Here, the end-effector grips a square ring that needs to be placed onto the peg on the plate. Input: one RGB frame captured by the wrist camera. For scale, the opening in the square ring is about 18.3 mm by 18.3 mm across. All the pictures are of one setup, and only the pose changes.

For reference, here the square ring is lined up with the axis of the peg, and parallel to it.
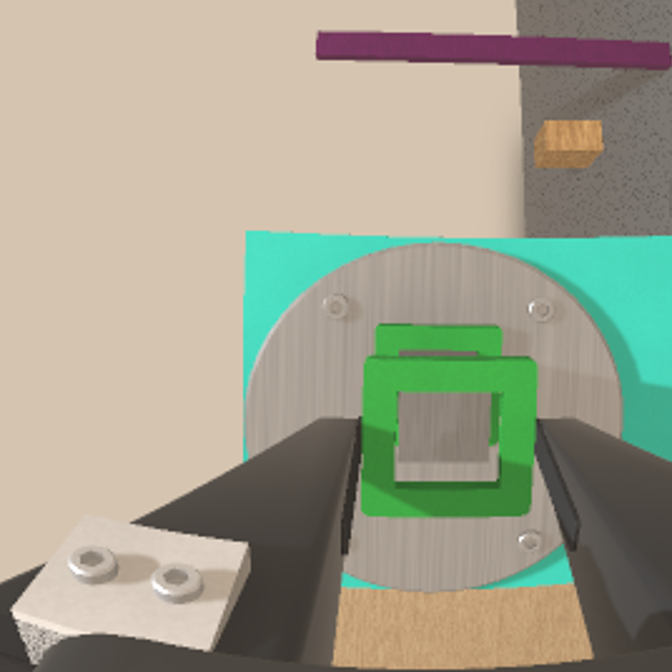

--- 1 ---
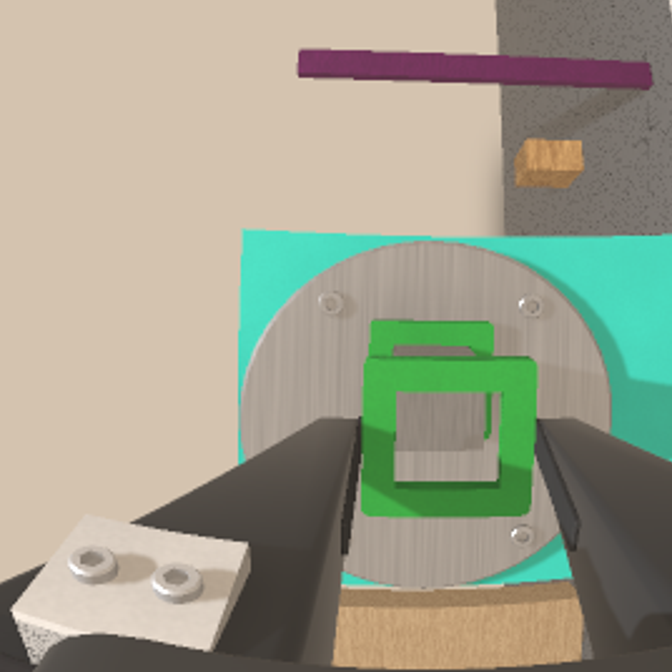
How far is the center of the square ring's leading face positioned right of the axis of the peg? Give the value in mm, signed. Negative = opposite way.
0.1
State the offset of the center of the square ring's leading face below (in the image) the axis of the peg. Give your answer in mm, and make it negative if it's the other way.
1.9
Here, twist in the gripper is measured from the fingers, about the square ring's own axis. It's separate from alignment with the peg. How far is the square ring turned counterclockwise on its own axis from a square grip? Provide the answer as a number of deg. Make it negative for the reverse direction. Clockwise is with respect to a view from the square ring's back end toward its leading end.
0
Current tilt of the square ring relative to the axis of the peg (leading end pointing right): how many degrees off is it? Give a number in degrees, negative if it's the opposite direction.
2
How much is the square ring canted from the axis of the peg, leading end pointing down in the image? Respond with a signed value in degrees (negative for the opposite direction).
-2

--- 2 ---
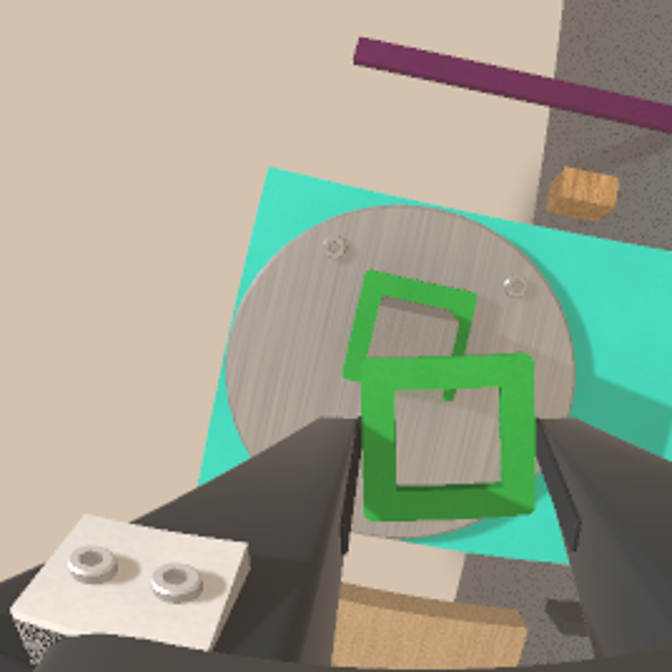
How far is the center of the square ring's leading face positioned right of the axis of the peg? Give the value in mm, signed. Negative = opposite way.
6.5
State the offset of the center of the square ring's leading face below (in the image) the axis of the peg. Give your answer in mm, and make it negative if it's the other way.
11.8
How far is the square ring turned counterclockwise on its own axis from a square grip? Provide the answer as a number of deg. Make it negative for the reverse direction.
2
